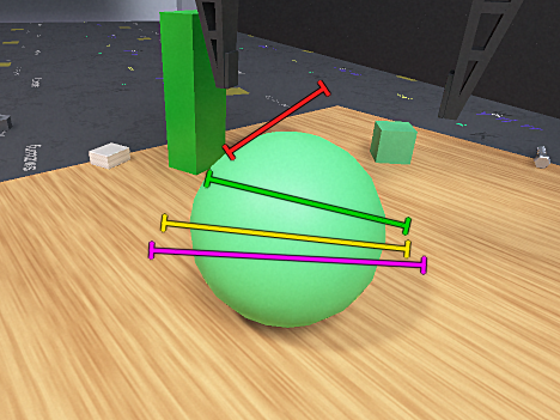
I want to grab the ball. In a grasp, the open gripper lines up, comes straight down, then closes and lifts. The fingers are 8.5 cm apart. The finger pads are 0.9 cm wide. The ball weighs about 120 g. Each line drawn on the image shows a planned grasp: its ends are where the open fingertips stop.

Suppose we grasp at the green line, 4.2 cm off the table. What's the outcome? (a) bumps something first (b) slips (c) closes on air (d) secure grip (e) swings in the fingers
d
